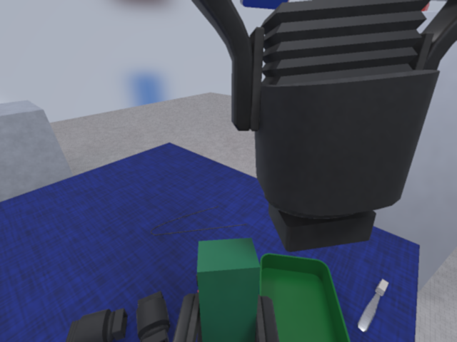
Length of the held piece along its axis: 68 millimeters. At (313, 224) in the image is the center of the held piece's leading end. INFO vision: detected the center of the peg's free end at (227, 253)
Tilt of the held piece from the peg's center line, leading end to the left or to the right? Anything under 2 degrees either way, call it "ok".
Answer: Right
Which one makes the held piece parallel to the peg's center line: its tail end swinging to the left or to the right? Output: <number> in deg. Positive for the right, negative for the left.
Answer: +4
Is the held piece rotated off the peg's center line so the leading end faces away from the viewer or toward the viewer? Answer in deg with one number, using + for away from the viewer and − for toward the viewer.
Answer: +4
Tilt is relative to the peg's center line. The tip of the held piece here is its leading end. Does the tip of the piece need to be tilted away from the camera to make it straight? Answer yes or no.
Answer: no
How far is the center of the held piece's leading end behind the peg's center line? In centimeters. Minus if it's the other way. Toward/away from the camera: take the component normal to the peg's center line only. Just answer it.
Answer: +1.55
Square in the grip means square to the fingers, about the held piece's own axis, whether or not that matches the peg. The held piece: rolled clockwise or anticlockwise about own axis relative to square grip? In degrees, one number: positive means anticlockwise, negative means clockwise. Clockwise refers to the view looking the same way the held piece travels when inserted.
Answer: 0
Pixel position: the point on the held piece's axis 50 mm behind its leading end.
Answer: (328, 85)
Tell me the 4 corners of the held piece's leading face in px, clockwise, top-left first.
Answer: (267, 211), (333, 202), (372, 240), (286, 253)
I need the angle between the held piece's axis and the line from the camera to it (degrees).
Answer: 51 degrees
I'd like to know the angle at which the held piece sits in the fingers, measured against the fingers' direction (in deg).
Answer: 6 degrees
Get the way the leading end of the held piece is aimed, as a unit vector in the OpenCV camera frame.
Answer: [0.09, 0.90, 0.42]
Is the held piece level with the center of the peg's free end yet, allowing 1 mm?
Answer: No
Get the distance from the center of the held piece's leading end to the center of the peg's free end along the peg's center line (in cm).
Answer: 0.72 cm
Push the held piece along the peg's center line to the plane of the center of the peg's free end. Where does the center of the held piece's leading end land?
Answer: (310, 239)
